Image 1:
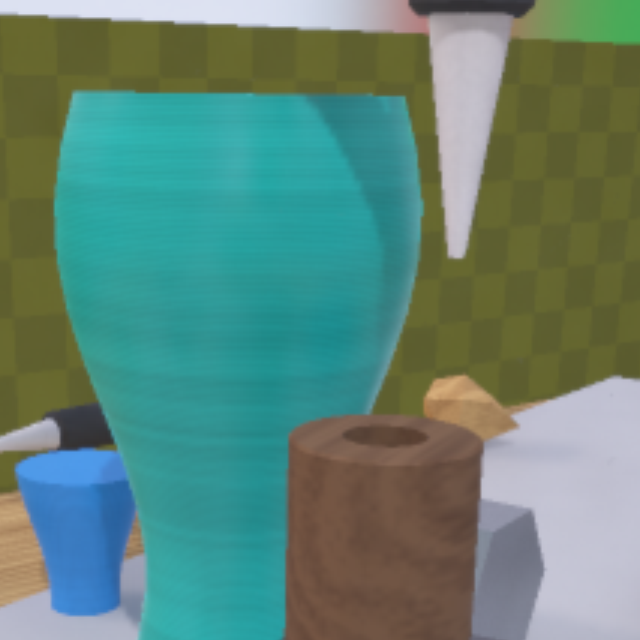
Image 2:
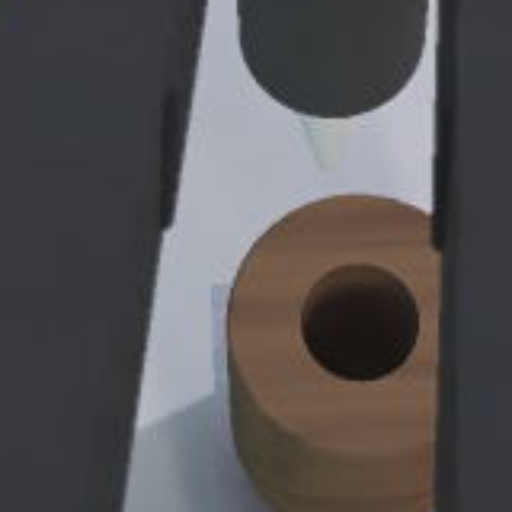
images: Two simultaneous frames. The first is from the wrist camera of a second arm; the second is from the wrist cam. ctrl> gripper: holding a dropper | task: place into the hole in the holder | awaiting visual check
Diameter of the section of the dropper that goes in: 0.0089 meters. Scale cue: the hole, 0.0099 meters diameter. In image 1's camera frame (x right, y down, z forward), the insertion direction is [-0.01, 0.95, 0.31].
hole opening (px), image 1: [385, 435]
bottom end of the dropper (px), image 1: [456, 256]
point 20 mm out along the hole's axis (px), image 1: [392, 260]
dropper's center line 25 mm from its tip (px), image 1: [470, 13]
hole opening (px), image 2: [359, 321]
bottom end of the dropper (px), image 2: [328, 161]
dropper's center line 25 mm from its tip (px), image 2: [331, 34]
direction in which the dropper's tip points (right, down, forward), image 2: [0.00, 0.54, 0.84]
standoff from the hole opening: 20.5 mm
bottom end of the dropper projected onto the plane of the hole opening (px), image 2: [324, 248]
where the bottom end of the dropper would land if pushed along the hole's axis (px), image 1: [445, 438]
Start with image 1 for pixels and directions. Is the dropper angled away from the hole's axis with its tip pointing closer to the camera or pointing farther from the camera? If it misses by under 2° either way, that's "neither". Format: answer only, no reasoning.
neither
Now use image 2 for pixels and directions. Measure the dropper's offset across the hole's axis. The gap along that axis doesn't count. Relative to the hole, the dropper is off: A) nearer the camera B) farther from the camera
B
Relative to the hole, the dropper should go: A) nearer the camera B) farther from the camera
A
